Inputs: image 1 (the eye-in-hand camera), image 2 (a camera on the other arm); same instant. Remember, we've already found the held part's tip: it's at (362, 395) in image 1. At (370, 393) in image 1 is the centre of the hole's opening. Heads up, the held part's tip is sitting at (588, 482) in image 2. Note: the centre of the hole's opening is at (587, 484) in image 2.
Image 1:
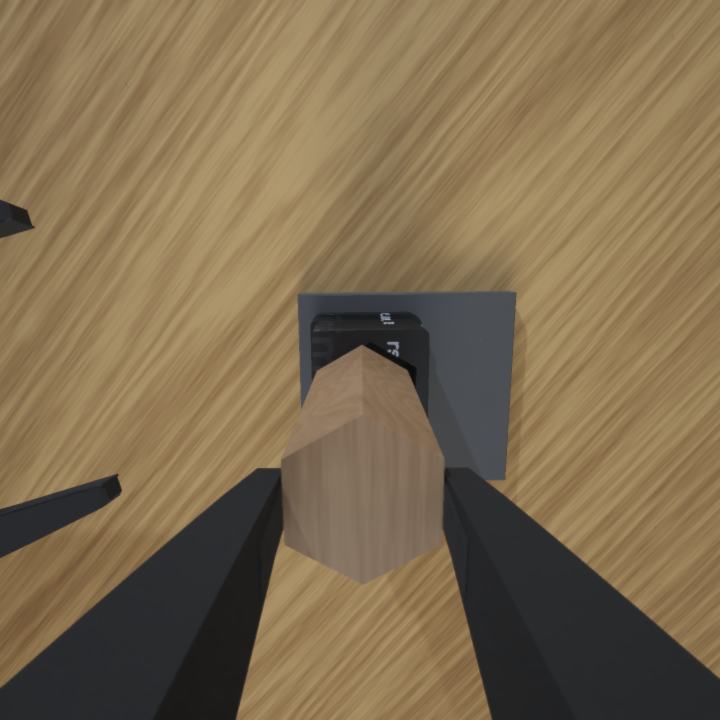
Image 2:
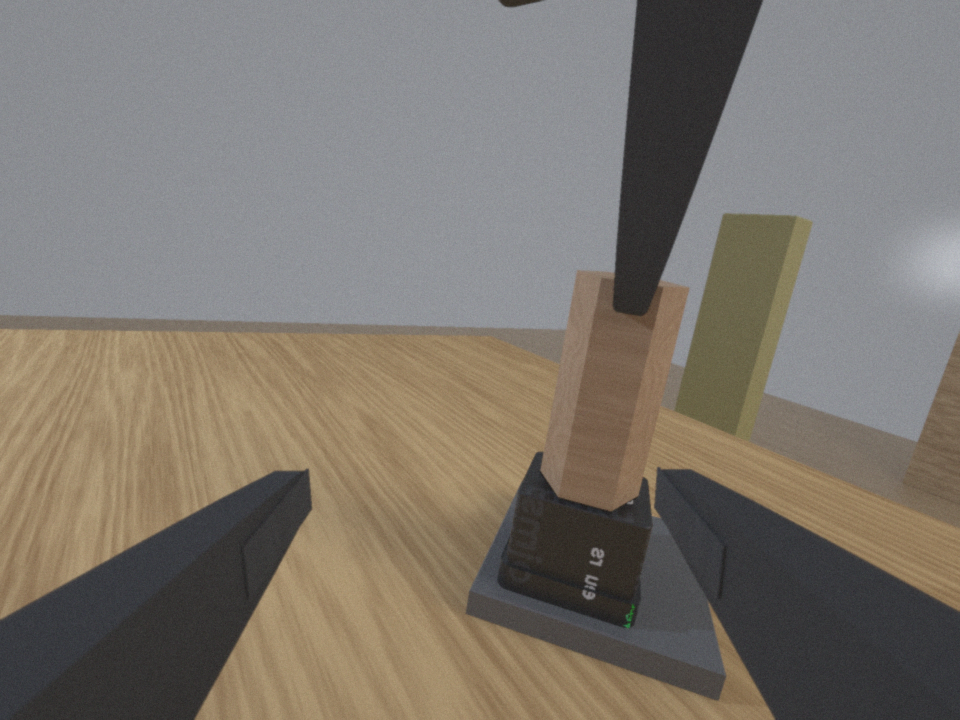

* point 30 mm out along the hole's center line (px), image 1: (376, 420)
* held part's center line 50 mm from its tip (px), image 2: (615, 355)
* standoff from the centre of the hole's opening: 2.1 mm
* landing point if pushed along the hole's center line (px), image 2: (587, 487)

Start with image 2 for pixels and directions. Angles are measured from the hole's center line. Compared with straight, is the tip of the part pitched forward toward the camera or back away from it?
The tip is pitched back away from the camera.

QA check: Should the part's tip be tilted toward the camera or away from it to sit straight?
The tip should be tilted 2° toward the camera.

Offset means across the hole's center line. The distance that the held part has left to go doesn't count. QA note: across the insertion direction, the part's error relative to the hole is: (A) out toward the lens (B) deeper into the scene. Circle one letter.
A
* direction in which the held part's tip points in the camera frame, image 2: [-0.13, 0.95, 0.27]
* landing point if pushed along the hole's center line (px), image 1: (362, 394)
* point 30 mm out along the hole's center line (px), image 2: (602, 410)
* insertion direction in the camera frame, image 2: [-0.14, 0.96, 0.23]
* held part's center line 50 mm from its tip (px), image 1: (362, 450)

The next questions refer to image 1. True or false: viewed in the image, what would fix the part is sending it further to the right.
True

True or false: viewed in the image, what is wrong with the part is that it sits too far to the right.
False
